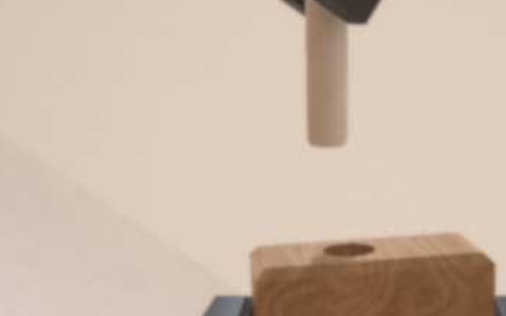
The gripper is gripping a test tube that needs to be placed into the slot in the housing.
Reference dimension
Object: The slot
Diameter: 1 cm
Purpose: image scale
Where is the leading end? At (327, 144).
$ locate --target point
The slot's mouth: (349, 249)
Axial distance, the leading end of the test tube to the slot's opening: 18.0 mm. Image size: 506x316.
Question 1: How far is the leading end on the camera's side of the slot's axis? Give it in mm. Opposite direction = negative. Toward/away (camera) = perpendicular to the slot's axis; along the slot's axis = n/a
-13.5

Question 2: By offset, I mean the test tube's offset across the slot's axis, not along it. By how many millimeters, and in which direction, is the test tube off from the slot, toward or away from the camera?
13.5 mm away from the camera

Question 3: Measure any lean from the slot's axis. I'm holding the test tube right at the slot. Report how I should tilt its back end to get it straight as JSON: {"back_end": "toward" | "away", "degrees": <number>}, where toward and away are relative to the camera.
{"back_end": "away", "degrees": 4}
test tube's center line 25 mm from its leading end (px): (326, 12)
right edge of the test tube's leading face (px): (345, 144)
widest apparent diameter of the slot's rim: 54 px
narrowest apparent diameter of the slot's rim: 14 px
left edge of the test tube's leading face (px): (308, 143)
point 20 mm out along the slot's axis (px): (346, 142)
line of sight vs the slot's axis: 75°
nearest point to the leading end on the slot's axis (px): (346, 153)
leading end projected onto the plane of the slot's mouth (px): (330, 233)
